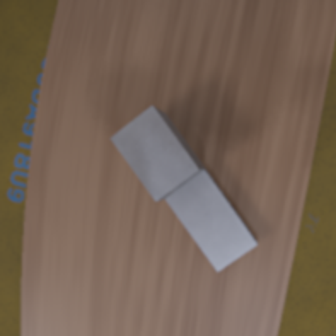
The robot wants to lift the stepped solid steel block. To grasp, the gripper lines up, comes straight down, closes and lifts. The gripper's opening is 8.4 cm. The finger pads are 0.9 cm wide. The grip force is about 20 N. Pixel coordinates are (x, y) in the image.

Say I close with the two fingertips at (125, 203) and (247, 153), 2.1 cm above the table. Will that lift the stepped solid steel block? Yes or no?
Yes
